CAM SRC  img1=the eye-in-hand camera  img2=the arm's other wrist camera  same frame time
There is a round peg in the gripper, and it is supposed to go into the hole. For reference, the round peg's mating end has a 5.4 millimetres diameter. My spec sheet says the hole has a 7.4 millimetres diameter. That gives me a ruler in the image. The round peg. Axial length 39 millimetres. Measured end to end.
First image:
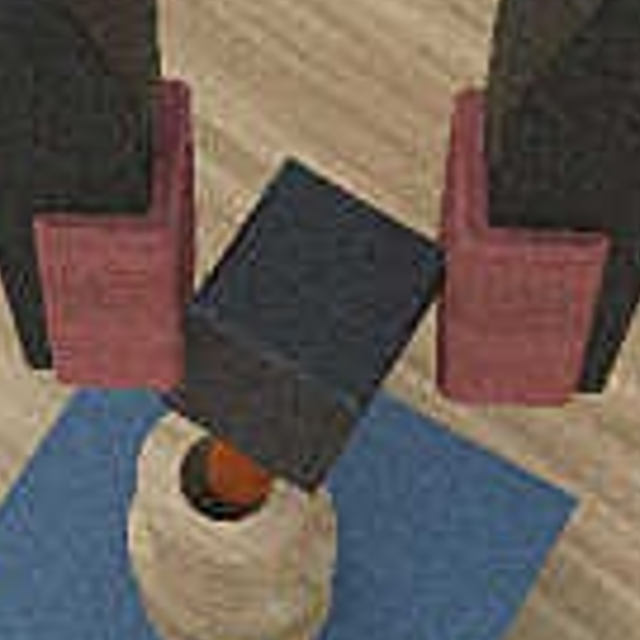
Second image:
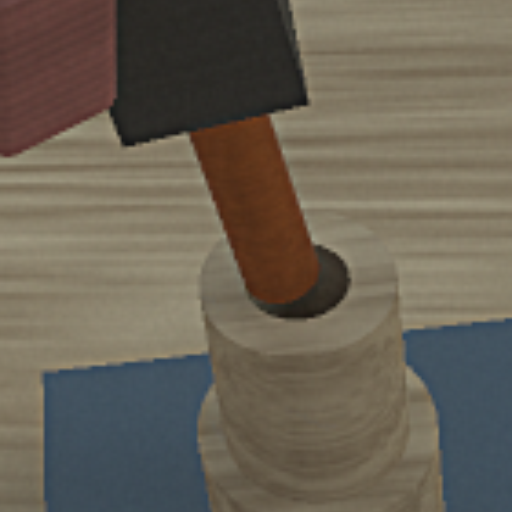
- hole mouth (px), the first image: (226, 476)
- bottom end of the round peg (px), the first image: (241, 470)
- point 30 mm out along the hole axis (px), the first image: (212, 333)
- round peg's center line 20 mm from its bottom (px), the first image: (278, 385)
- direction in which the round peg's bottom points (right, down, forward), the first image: [-0.06, 0.37, 0.93]
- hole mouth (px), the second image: (297, 280)
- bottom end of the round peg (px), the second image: (281, 272)
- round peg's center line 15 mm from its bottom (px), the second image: (230, 128)
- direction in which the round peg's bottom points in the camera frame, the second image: [0.32, 0.73, 0.61]
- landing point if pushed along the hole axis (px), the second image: (283, 288)
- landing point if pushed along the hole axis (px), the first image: (241, 476)

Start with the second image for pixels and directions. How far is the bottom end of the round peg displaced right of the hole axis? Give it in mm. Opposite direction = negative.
-1

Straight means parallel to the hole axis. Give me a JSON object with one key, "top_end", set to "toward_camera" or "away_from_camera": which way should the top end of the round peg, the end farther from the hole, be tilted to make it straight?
{"top_end": "away_from_camera"}

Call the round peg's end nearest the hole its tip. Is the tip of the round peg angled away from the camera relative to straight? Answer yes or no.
yes

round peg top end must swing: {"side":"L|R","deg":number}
{"side":"R","deg":8}

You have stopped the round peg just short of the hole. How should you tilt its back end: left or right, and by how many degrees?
Right, 8°

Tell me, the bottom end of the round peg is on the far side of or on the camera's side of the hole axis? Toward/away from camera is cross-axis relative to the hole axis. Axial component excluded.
camera's side

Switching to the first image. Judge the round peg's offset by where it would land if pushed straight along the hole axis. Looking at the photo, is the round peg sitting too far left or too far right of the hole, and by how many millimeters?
Too far right, 1 mm

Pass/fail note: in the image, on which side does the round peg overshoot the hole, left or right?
Right
